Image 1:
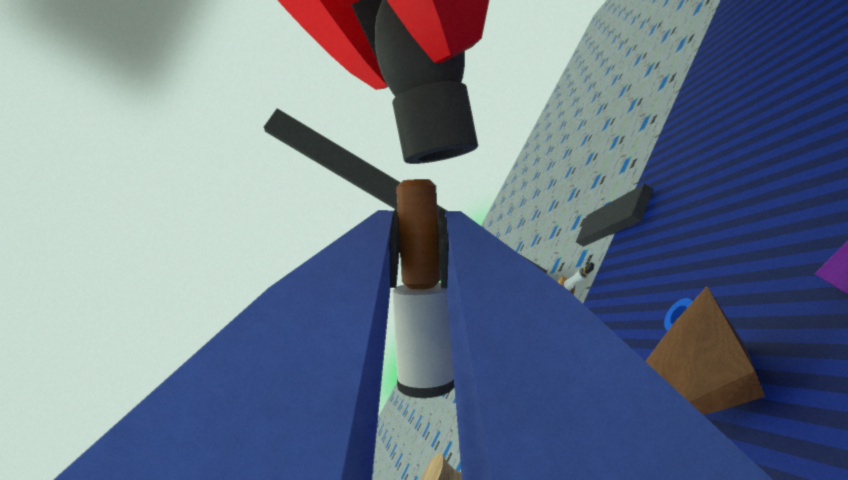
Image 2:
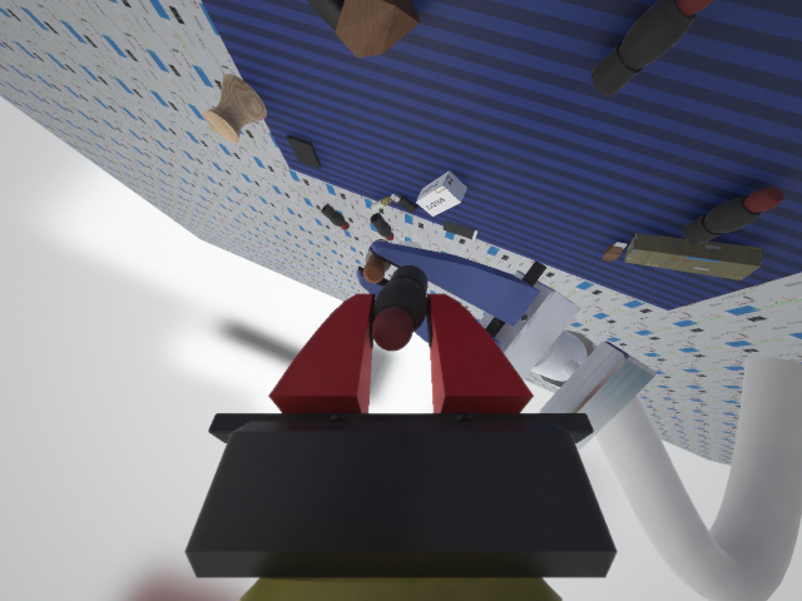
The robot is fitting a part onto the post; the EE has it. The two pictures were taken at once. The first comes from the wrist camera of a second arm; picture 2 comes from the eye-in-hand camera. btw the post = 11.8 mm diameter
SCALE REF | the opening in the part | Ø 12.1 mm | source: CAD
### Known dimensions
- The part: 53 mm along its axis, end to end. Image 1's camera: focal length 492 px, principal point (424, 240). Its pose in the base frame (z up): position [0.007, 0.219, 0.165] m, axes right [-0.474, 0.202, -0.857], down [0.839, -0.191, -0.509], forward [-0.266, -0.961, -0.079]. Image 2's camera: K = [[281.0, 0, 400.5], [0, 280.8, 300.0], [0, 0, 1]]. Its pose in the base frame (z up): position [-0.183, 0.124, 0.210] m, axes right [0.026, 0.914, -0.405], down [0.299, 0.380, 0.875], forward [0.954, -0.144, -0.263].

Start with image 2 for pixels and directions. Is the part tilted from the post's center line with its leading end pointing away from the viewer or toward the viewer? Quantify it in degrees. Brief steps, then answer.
Leading end at (409, 282)
50 mm back along its center line: (391, 333)
If it were straight, that would be at (413, 324)
The difference has a component of 11.9 px away from the viewer
At about 2.52 px/mm, that's 11.9 / 2.52 = 4.7 mm
Its rear end leans asin(4.7 / 50) = 5° that way, so its leading end points toward the viewer
Answer: Toward, 5°
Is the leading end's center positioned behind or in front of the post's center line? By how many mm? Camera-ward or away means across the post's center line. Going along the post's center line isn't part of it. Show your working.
Image 2: leading end at (409, 282), post at (373, 273)
Image 1: leading end at (441, 154), post at (416, 179)
Let g be the gap along the axis, d the offset away from image 2's camera, and s the offset to the right in image 2
s ≈ 19.3 mm
In image 2 it looks -1.8 mm out along the axis: 0.28 g + 0.93 d - 0.22 s = -1.8
In image 1 it looks 6.0 mm out along the axis: 1.0 g + 0.01 d + 0.03 s = 6.0
Solving: g = 5.4 mm, d = 1.0 mm
Answer: Behind, 1.0 mm
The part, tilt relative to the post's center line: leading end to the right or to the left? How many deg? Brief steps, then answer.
Leading end at (409, 282)
50 mm back along its center line: (391, 333)
If it were straight, that would be at (413, 324)
The difference has a component of 20.3 px to the left
At about 2.8 px/mm, that's 20.3 / 2.8 = 7.3 mm
Its rear end leans asin(7.3 / 50) = 8° that way, so its leading end points to the right
Answer: Right, 8°
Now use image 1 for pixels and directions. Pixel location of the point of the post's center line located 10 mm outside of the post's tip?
(414, 145)
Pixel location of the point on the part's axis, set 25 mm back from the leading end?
(422, 59)
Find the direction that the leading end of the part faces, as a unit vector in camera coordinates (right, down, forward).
[0.19, 0.98, 0.00]
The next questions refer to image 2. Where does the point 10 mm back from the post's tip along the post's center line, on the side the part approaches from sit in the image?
(371, 279)
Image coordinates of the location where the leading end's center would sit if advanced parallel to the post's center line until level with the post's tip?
(409, 279)
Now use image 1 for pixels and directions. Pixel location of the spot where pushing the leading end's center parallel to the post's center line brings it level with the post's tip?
(442, 176)
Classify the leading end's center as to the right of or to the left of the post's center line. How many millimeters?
Right, 7.2 mm
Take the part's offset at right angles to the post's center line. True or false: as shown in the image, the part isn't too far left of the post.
True
